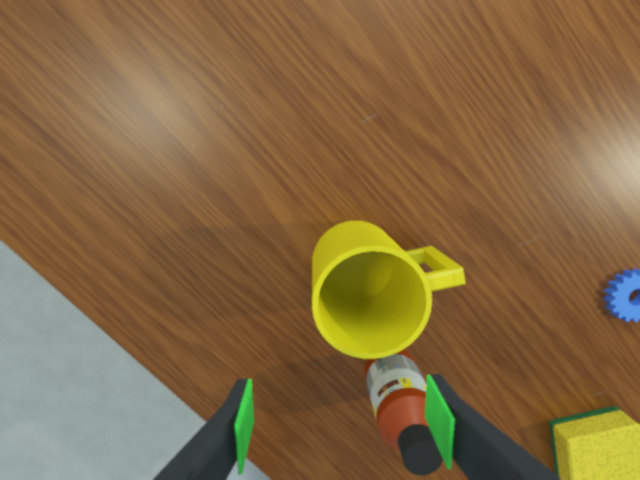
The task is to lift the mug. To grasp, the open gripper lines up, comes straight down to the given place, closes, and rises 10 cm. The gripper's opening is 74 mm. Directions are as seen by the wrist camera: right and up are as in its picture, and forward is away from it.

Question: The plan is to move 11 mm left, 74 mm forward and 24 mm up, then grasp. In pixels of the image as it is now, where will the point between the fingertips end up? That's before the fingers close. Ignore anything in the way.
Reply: [315, 309]

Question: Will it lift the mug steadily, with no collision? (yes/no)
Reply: no

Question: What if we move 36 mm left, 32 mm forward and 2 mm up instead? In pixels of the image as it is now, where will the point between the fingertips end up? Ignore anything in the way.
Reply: [266, 368]

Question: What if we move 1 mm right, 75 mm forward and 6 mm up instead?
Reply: [334, 336]

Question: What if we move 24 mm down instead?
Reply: [339, 454]

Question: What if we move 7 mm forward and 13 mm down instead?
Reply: [338, 420]

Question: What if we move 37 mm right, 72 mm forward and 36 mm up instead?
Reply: [392, 291]

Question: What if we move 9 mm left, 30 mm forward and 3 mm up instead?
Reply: [319, 366]

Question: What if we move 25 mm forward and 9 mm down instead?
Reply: [336, 394]

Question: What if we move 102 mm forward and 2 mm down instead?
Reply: [331, 338]
